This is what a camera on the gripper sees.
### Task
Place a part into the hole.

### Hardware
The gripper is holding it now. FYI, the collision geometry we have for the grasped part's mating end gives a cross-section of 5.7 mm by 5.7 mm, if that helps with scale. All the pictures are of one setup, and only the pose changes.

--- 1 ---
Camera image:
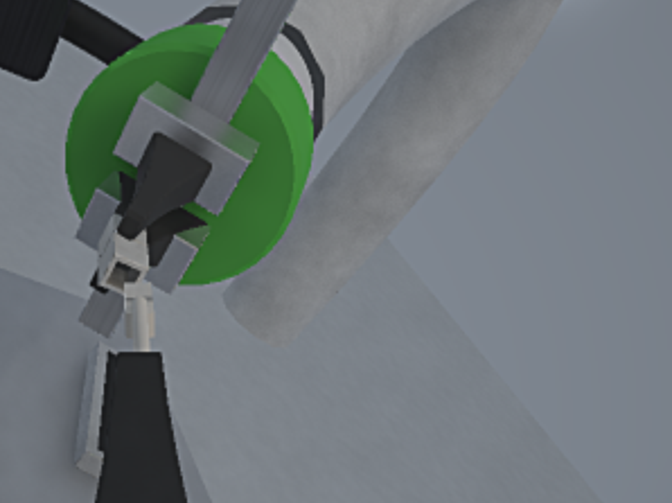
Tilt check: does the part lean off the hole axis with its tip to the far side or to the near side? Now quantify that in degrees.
0°
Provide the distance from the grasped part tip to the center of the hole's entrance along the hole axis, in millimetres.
10.5 mm

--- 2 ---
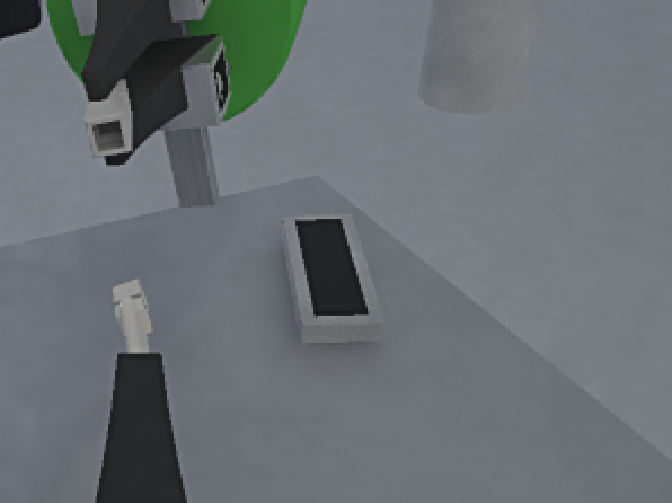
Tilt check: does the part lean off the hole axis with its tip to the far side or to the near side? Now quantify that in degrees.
Far side, 3°
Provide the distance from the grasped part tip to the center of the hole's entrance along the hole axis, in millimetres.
24.1 mm

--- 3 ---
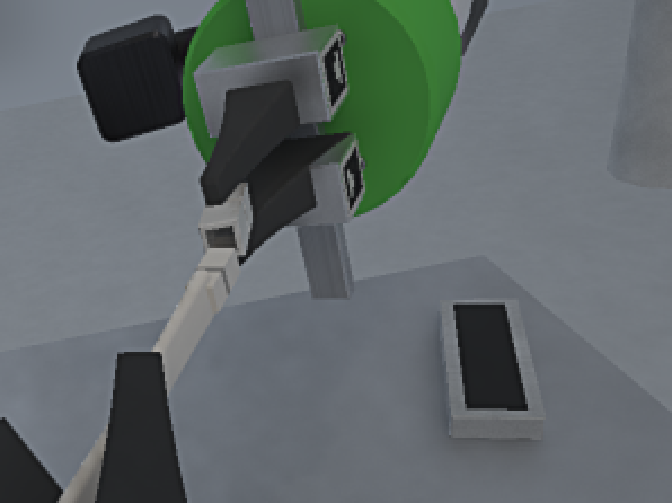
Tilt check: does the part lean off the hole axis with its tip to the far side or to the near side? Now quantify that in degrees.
Near side, 14°
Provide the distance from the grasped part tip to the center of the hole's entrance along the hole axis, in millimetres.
14.7 mm

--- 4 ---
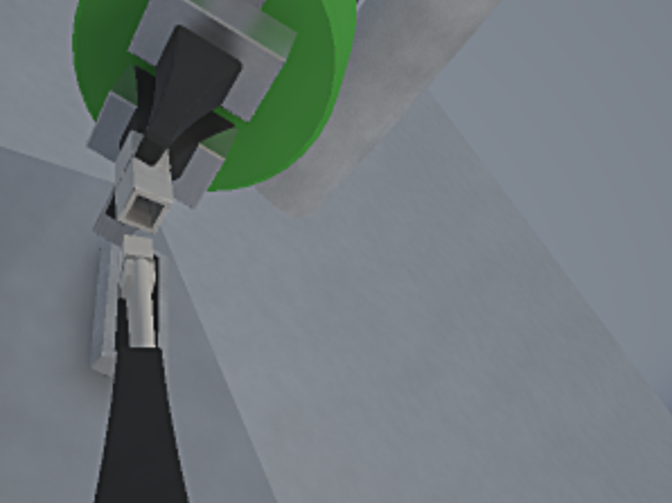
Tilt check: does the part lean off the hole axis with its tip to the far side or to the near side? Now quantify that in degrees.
0°
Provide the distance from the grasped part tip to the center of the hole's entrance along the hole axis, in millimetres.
2.3 mm

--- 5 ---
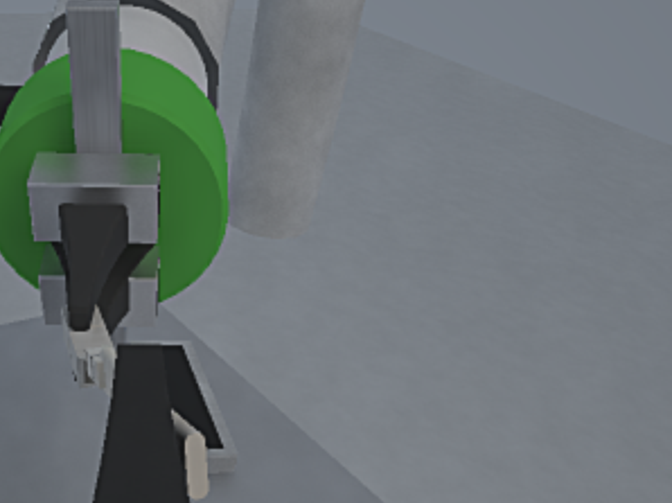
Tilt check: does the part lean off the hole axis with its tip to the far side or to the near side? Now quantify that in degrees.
Far side, 20°
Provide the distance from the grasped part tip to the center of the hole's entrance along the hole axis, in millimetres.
1.5 mm

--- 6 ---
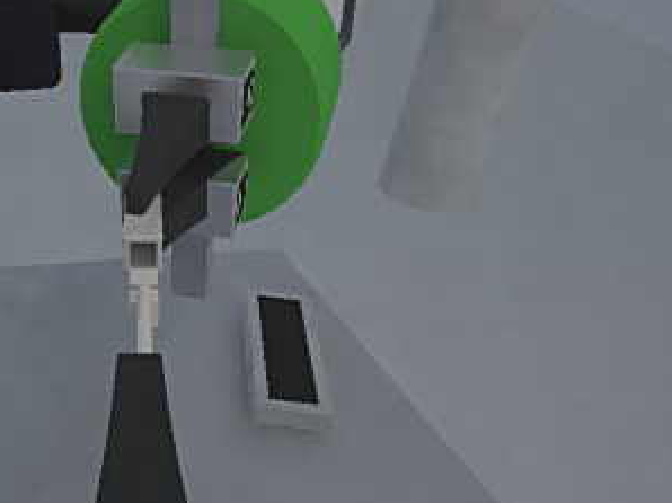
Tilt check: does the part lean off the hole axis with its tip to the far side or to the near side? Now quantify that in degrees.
0°
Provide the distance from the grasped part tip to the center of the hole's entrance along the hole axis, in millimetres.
11.4 mm

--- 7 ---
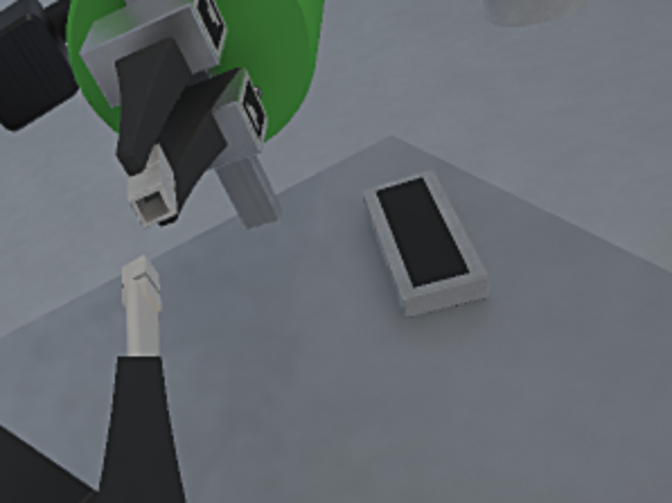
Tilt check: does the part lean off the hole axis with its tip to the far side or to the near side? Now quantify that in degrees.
Near side, 2°
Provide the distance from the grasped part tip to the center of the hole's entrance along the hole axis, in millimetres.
24.4 mm

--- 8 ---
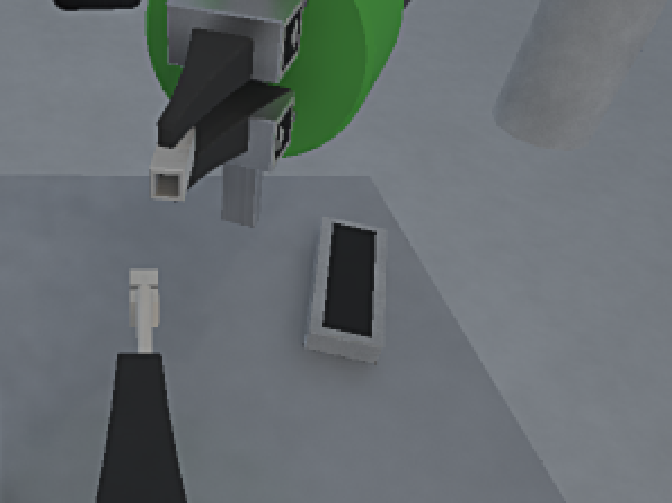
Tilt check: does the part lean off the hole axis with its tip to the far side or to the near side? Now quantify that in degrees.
Far side, 8°
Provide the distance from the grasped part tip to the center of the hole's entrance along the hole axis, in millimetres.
40.8 mm
